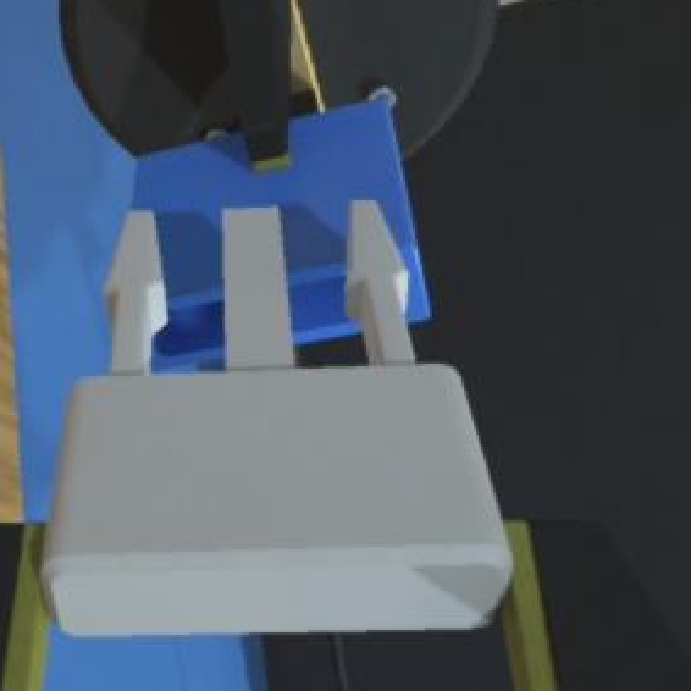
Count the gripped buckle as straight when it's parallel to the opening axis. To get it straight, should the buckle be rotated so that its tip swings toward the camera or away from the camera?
Toward the camera
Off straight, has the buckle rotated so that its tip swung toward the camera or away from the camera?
Away from the camera
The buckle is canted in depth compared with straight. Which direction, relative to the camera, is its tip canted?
Away from the camera
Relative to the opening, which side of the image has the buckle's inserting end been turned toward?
Left
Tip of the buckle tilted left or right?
Left
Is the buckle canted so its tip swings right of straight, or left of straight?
Left
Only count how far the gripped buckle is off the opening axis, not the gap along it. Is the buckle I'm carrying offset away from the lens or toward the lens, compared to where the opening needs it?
It's offset toward the lens.
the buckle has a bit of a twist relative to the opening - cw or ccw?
cw
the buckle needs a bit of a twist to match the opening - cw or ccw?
ccw
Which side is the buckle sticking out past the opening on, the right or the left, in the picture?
left
